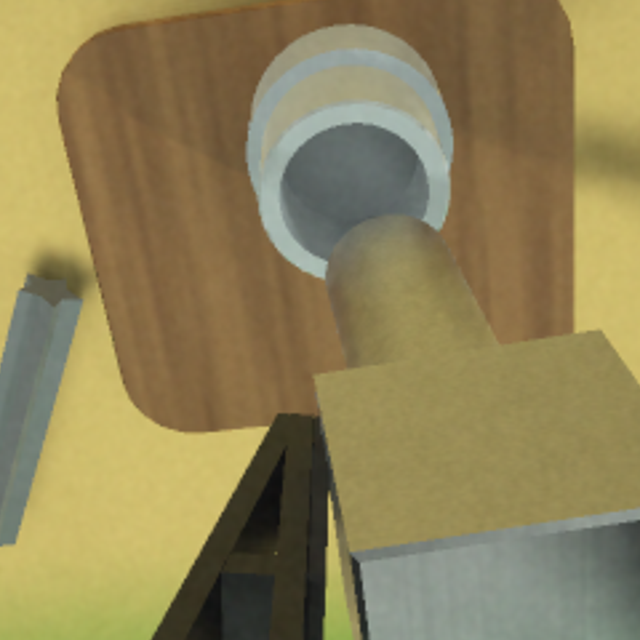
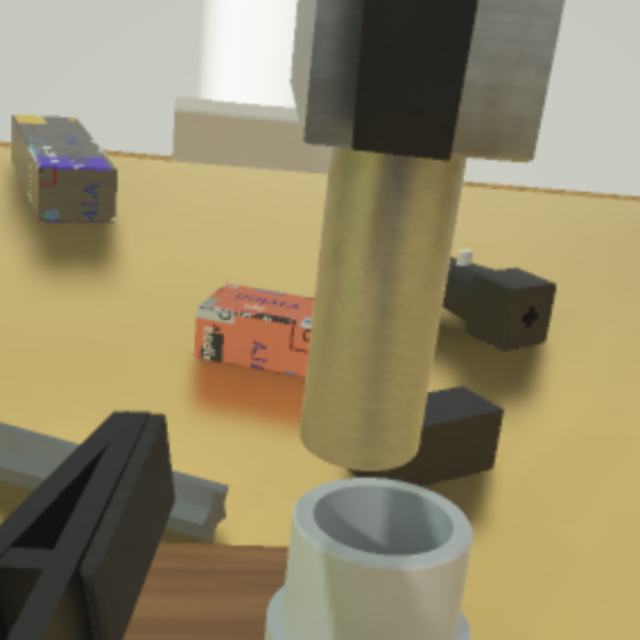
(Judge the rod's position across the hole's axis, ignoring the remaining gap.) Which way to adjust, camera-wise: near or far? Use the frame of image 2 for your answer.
Far.

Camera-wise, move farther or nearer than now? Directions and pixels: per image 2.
Farther

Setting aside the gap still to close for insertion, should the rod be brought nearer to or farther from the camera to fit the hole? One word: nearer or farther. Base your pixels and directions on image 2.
farther

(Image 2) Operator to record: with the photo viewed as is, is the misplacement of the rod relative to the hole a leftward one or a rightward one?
Leftward

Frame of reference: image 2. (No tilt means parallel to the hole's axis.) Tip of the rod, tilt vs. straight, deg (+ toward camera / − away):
-5°

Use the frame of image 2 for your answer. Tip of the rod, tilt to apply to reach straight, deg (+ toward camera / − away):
5°
